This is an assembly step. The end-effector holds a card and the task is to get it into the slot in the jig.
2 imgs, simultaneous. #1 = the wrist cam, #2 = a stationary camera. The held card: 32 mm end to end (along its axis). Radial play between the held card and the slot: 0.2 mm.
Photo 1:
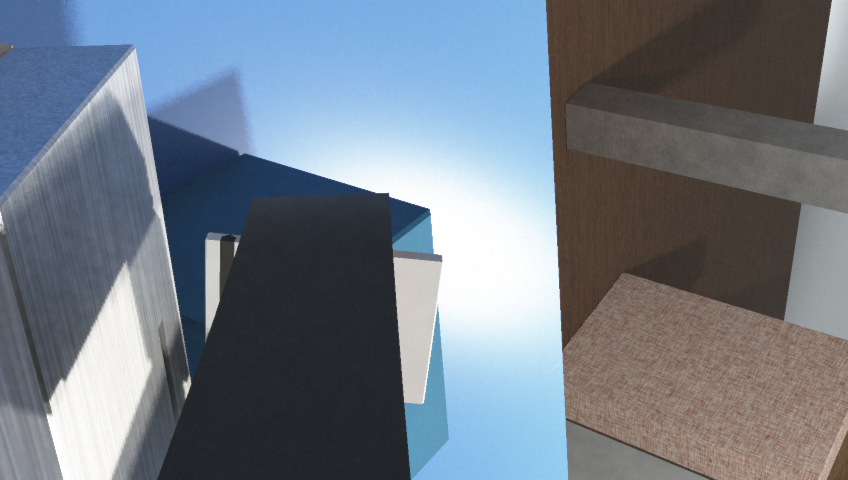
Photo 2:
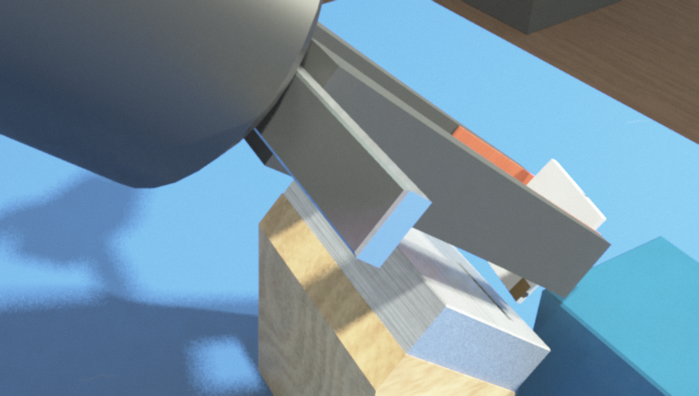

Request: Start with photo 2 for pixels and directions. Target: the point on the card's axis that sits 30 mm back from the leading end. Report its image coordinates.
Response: (573, 193)
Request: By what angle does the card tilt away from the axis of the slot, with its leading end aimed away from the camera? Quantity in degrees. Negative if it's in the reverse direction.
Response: 6
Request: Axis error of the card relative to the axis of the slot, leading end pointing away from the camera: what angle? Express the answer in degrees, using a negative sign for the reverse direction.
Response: 6
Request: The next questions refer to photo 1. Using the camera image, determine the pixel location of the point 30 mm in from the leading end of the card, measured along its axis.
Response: (419, 330)
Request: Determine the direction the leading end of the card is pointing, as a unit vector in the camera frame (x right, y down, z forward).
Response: [-0.99, -0.10, -0.06]
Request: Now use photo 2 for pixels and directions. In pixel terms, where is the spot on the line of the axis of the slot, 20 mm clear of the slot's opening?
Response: (533, 231)
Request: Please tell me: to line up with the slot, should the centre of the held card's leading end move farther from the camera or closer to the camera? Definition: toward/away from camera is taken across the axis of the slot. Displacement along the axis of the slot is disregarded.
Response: closer
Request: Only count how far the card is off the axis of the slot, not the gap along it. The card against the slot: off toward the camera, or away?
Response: away
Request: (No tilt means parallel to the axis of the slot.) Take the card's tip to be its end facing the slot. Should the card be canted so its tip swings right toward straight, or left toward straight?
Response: Right
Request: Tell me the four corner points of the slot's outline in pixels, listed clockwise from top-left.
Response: (455, 261), (460, 263), (514, 321), (508, 319)
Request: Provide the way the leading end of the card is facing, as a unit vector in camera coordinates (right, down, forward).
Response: [-0.63, 0.71, 0.32]
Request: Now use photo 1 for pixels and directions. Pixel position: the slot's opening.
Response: (173, 401)
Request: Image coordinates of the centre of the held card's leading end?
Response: (206, 311)
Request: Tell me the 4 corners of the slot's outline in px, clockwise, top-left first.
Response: (162, 318), (188, 464), (184, 477), (158, 329)
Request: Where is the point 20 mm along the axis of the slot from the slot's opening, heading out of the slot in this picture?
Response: (323, 394)
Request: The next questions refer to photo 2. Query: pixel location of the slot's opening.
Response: (483, 290)
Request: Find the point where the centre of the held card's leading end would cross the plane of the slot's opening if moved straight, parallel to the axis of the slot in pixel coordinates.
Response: (487, 281)
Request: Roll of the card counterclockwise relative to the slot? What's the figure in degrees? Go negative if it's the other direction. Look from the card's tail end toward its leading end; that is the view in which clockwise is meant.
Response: 0
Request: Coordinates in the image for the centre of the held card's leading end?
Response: (495, 271)
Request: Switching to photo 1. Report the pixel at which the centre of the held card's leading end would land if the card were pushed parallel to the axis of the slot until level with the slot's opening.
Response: (179, 312)
